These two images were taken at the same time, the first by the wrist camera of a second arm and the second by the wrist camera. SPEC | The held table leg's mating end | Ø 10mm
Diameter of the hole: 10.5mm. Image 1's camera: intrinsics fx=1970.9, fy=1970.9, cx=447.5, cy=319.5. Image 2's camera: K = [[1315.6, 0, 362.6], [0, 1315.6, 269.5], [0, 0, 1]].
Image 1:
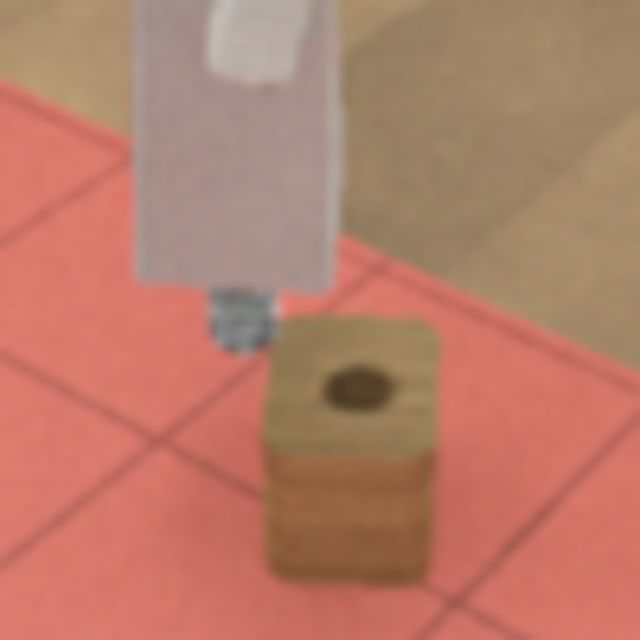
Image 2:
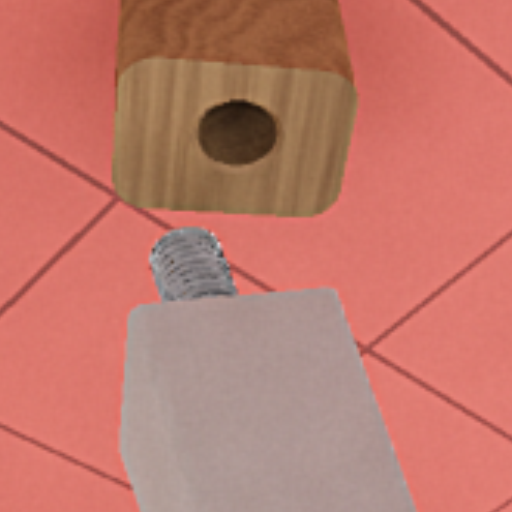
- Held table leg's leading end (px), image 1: [243, 330]
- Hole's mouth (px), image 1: [358, 385]
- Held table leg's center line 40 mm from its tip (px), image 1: [239, 124]
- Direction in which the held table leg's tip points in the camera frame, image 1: [-0.07, 0.64, 0.76]
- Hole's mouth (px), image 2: [237, 137]
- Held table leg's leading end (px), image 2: [184, 253]
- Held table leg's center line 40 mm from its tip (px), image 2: [262, 474]
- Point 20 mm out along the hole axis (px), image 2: [245, 236]
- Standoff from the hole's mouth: 4.6 mm
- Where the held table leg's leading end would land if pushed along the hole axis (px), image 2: [183, 231]
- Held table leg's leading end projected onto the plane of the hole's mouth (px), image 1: [244, 355]
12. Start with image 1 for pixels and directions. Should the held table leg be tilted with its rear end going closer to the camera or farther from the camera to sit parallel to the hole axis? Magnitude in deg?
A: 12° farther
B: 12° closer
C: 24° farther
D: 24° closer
A
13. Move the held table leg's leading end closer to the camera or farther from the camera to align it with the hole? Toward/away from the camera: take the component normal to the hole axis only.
Closer
